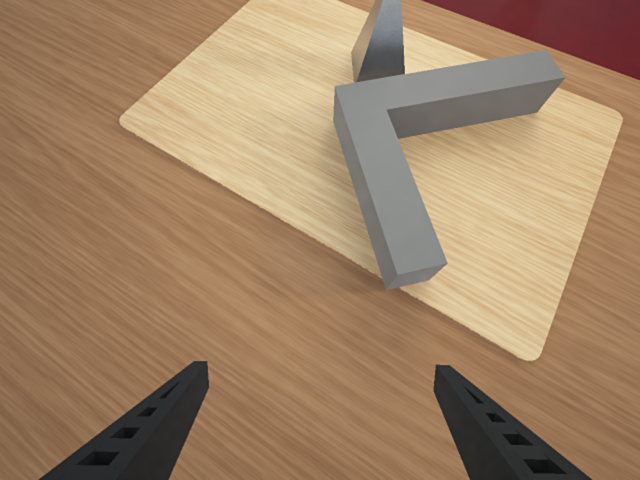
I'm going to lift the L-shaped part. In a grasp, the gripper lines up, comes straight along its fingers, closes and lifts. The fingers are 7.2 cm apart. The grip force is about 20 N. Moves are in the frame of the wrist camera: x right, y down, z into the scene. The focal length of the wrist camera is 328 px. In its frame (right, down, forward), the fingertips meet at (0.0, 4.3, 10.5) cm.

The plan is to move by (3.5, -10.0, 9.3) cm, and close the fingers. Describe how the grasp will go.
The fingers miss it, and close on air.

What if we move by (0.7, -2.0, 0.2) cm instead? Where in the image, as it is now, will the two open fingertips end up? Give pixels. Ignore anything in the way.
(231, 310) and (452, 313)

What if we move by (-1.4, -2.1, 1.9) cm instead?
(188, 299) and (379, 302)

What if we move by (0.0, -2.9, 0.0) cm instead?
(208, 282) and (434, 285)

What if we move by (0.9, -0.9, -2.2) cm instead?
(212, 371) and (498, 376)

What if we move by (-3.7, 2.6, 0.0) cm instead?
(93, 454) and (318, 458)

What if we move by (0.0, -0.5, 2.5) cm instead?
(229, 335) and (412, 337)
